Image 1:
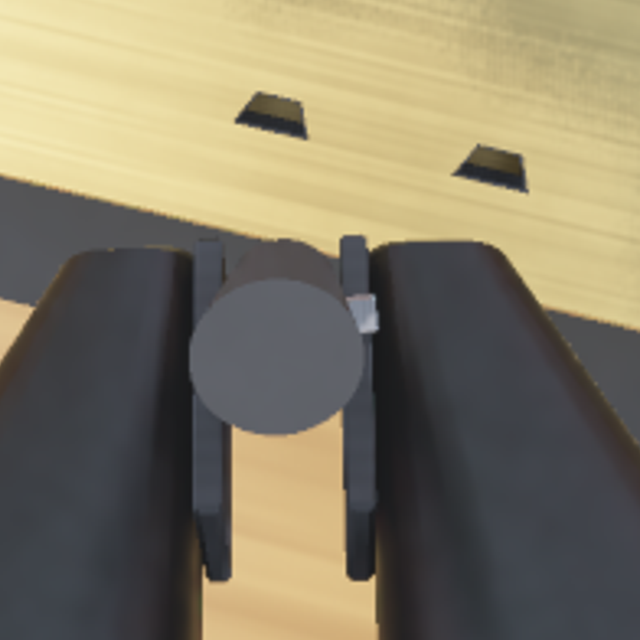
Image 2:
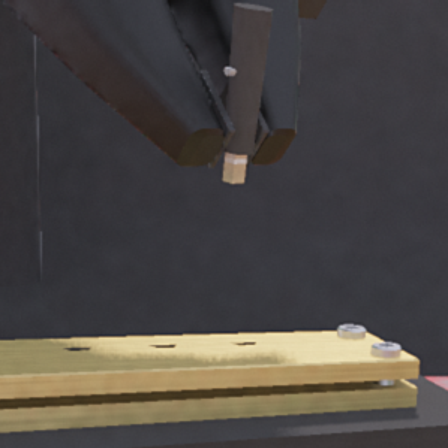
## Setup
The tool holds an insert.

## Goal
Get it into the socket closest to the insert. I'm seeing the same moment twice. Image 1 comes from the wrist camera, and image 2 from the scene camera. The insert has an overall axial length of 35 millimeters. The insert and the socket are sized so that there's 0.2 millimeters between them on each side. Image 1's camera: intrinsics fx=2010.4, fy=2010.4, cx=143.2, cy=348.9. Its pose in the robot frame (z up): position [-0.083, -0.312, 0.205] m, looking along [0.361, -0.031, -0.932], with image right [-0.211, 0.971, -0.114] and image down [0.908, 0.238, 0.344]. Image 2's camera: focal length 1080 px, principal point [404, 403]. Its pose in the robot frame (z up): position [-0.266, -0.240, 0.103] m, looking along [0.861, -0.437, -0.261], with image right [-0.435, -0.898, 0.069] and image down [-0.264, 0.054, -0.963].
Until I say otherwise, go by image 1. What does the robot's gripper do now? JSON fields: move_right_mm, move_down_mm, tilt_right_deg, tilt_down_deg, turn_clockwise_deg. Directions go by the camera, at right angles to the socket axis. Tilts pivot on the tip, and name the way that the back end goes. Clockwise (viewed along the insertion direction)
{"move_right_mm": -2.5, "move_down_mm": -1.9, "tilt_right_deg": -2, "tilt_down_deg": 12, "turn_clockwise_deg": 20}
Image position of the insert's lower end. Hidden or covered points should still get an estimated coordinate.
[284, 275]
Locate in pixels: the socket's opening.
[274, 114]
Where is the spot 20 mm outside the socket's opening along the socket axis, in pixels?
[259, 182]
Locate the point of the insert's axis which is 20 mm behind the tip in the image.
[280, 315]
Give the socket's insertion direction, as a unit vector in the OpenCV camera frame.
[0.11, -0.34, 0.93]
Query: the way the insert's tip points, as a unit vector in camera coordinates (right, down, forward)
[0.08, -0.14, 0.99]
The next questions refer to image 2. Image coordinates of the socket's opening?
[244, 343]
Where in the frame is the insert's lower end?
[235, 181]
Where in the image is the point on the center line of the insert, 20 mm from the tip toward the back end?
[245, 85]
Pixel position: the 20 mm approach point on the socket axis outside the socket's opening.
[247, 252]
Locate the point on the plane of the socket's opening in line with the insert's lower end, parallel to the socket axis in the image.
[230, 342]
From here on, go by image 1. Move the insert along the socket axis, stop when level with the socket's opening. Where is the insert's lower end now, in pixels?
[306, 138]
